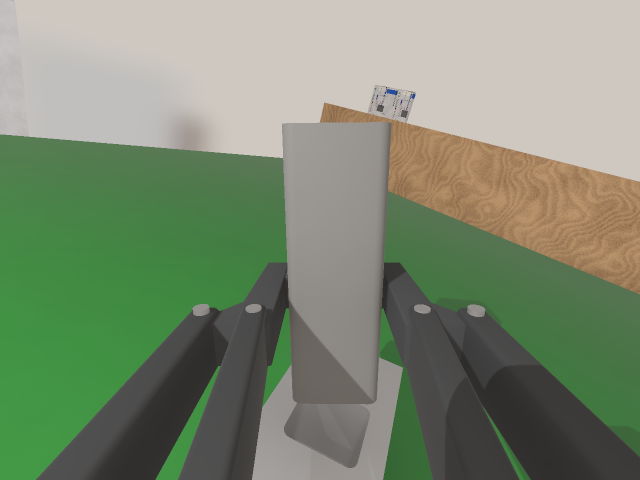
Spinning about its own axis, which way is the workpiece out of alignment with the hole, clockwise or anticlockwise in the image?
It's out anticlockwise.
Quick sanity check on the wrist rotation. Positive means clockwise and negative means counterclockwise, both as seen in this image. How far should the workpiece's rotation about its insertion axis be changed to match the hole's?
18°
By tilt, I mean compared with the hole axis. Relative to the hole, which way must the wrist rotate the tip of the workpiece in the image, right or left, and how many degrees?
Left, 15 degrees
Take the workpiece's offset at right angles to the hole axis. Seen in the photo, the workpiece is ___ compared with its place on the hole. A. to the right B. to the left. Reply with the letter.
B
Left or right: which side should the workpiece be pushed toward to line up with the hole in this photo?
right
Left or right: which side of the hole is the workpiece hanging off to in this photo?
left
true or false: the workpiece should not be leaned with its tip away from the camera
false
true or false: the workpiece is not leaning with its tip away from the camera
true
